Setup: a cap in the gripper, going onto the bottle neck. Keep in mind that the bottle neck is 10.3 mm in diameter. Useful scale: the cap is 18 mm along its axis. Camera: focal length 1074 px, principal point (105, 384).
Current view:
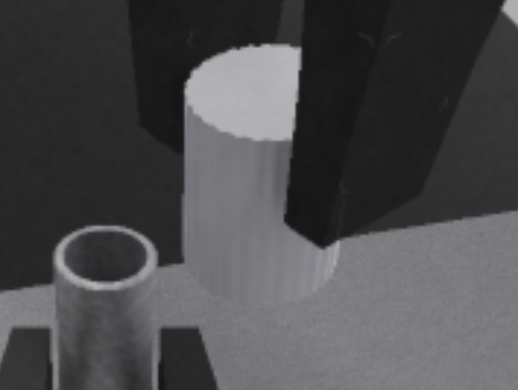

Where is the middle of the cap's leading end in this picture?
(259, 253)
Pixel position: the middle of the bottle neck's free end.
(105, 255)
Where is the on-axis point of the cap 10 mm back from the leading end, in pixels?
(266, 166)
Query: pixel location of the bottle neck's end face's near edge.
(100, 288)
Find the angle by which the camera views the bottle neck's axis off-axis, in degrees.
52
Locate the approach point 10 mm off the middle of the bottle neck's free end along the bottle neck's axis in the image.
(105, 170)
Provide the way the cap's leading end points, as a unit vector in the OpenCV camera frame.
[0.05, 0.68, 0.73]
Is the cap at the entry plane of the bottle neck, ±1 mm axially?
No
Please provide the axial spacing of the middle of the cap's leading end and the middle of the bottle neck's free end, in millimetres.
3.4
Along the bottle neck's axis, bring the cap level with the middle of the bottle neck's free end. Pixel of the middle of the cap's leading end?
(255, 281)
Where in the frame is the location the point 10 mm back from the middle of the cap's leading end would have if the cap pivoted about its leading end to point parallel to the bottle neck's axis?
(270, 163)
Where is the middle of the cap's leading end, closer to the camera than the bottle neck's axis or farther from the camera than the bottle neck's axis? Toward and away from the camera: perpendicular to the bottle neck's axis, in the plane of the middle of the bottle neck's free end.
Closer
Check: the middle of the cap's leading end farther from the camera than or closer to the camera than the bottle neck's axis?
Closer
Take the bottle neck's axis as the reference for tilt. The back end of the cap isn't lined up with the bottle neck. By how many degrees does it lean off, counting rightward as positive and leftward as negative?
-2°
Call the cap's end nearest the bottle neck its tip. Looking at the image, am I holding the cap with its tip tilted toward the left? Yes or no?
No
